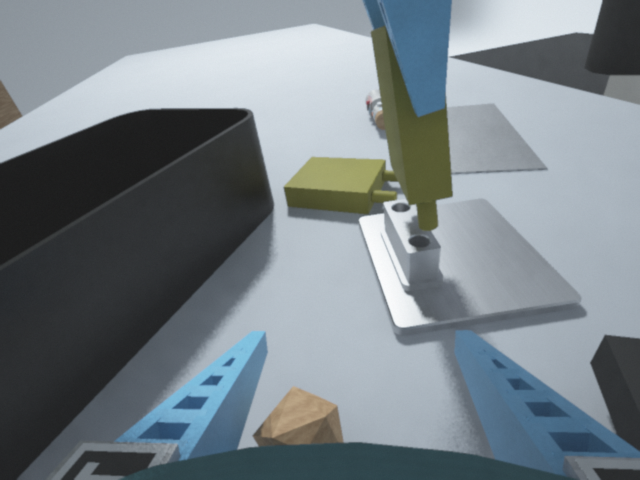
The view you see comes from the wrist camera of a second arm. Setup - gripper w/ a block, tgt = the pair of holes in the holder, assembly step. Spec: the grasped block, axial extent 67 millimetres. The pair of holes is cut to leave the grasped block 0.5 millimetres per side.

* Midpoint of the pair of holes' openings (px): [409, 222]
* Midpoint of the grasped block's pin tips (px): [421, 212]
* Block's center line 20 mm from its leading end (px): [415, 164]
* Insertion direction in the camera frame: [0.13, 0.80, 0.58]
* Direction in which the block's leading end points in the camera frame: [0.24, 0.86, 0.46]

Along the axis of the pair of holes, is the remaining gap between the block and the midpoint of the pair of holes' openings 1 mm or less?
No
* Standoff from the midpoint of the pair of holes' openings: 8.0 mm
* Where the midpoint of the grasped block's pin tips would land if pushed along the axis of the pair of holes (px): [420, 228]
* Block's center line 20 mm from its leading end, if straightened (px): [423, 166]

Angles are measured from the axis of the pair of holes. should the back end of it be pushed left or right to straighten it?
right

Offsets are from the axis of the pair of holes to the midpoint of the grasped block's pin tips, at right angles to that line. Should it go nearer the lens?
No

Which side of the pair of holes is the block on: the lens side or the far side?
the lens side

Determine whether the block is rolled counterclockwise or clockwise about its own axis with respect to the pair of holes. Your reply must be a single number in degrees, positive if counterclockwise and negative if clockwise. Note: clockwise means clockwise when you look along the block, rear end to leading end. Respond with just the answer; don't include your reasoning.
-6

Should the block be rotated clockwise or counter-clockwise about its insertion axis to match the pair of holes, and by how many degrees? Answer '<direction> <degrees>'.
counter-clockwise 6

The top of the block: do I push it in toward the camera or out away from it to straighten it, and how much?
In toward the camera, 6 degrees

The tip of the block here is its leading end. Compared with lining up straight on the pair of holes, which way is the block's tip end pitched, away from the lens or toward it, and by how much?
Toward the lens, 6°
